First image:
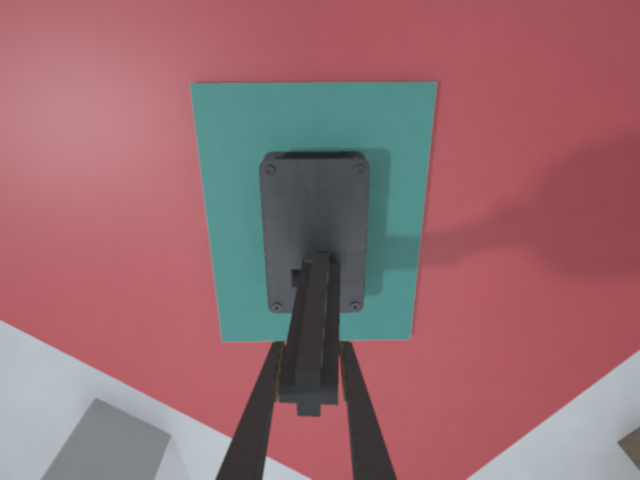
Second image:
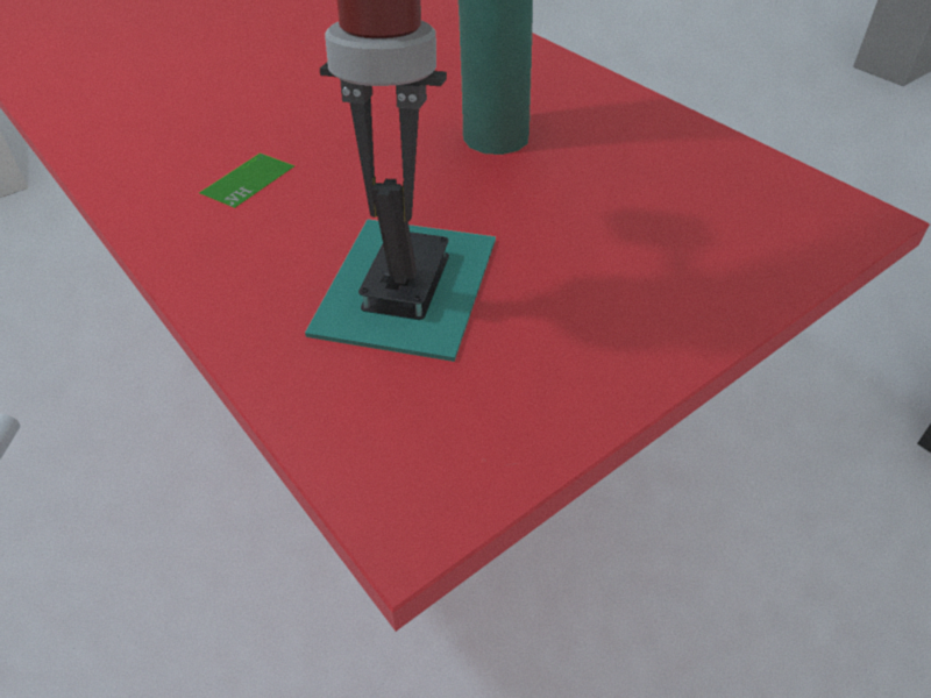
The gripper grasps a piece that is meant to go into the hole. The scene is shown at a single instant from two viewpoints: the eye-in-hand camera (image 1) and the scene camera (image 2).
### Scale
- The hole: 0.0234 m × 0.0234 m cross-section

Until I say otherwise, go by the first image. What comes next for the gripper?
Swing the piece's rear end 4 degrees to the right and 2 degrees toward the viewer, pivoting on its tip. Shift the piece 4.9 mm to the left and 6.1 mm away from the viewer. Then guide it straight in.
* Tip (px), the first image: [321, 269]
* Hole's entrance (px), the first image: [312, 278]
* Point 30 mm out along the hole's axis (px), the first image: [312, 306]
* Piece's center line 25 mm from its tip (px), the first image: [318, 294]
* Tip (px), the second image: [403, 274]
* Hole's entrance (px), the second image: [396, 280]
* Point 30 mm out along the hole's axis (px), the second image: [393, 252]
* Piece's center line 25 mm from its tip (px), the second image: [399, 252]
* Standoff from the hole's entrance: 1.7 mm
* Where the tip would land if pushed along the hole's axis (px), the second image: [403, 276]
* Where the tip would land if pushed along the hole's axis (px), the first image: [321, 268]

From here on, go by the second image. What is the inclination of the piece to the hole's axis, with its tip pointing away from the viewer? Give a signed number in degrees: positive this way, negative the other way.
1

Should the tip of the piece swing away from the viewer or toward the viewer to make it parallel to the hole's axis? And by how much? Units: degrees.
1 degree toward

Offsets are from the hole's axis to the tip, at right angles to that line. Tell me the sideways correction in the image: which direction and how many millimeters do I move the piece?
Left, 6.7 mm

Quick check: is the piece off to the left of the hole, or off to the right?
It's off to the right.
